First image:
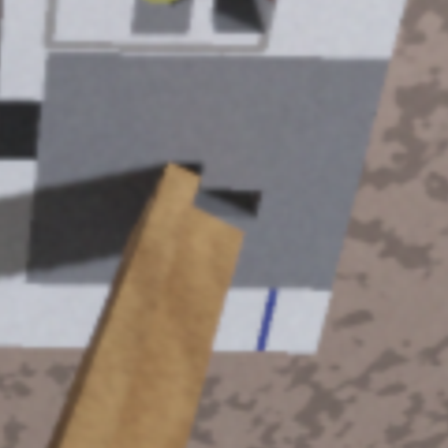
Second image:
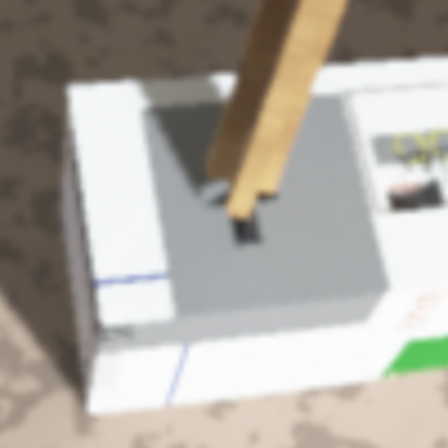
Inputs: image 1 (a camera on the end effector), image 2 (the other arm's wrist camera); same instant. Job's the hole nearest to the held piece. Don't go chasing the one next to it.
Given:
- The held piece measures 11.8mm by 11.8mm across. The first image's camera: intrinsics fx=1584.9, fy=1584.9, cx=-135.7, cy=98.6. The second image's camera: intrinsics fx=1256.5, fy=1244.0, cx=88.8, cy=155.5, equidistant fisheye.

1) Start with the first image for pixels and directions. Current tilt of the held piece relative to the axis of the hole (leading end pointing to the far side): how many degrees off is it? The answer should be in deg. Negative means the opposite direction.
15.9
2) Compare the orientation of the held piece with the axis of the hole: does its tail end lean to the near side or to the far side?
Near side
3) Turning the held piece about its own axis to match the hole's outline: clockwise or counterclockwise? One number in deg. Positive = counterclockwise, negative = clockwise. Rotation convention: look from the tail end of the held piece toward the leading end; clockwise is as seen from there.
17.3
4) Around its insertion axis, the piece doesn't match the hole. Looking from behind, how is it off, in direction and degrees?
Clockwise by 17.3°
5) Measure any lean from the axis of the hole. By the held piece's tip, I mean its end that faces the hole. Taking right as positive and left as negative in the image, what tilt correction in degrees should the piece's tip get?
-14.4°
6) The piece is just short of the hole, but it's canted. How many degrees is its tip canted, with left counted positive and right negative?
-14.4°
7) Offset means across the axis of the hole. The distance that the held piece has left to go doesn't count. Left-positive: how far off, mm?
2.2 mm
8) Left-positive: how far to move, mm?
-2.2 mm
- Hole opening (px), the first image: (207, 203)
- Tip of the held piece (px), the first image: (193, 221)
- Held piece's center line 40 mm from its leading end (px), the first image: (131, 409)
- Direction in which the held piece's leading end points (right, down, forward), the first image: [0.33, -0.41, 0.85]
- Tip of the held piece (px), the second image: (238, 192)
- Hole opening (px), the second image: (242, 210)
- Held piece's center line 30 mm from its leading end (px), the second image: (289, 49)
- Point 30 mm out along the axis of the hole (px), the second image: (273, 119)
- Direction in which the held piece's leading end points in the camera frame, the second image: [-0.18, 0.74, 0.64]
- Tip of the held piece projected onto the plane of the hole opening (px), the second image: (236, 200)
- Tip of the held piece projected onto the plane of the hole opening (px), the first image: (190, 206)
